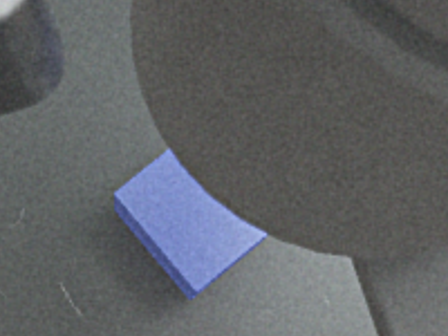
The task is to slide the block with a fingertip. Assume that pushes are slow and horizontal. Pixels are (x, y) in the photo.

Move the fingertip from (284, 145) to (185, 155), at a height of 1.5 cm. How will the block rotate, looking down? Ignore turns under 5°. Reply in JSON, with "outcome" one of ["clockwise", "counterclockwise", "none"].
{"outcome": "counterclockwise"}
